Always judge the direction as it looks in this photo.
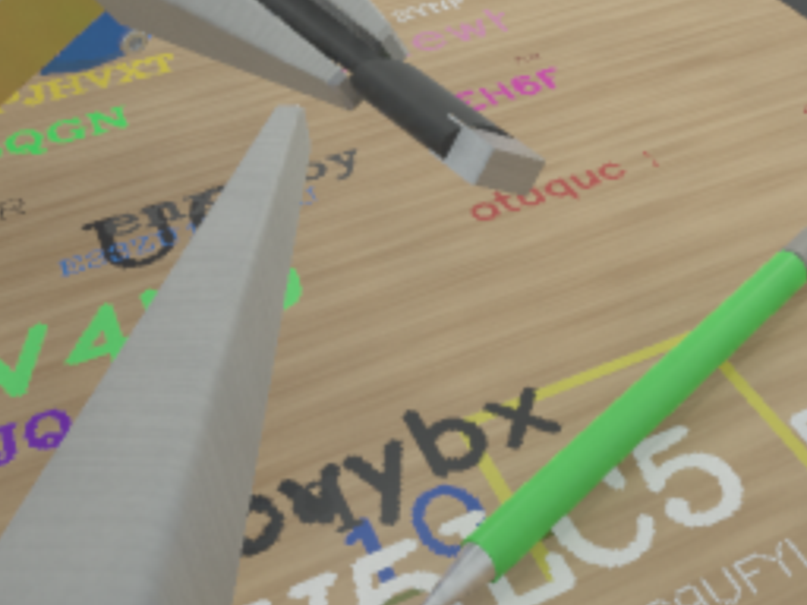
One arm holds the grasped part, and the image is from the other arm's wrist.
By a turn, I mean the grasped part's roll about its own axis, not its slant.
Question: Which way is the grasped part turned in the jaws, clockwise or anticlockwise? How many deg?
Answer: anticlockwise, 25°
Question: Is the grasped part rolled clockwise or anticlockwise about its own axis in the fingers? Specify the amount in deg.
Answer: anticlockwise, 25°
